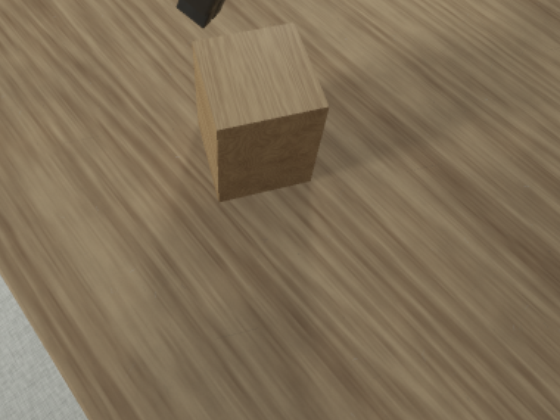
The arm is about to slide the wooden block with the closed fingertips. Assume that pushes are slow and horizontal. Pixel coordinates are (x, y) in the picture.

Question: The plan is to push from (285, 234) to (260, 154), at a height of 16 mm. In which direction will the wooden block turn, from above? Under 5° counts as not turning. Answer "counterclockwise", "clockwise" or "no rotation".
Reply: no rotation
